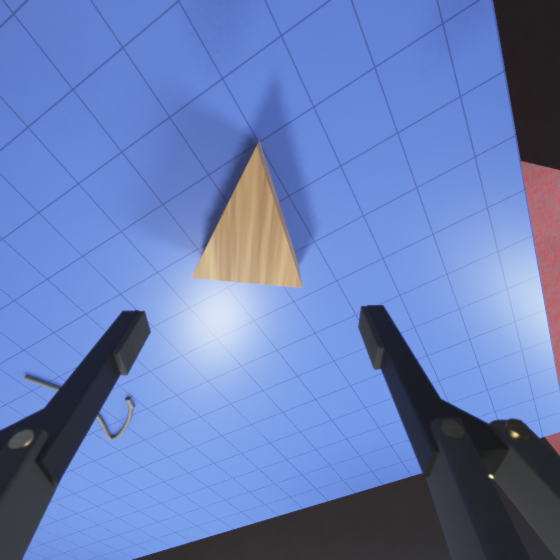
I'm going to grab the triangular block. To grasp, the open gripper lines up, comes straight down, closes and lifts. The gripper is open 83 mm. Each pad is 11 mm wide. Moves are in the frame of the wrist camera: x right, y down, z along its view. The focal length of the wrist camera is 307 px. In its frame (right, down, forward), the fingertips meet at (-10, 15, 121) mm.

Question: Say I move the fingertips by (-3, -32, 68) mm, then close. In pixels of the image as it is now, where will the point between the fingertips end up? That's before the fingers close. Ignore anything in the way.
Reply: (259, 253)

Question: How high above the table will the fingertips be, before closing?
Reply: 22 mm

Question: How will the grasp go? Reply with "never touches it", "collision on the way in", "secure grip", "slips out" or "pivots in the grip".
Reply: secure grip

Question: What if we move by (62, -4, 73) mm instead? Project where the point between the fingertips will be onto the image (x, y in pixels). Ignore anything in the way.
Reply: (362, 298)

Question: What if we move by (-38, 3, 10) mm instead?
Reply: (166, 323)

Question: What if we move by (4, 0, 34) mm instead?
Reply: (267, 310)

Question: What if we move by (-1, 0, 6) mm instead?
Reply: (252, 316)
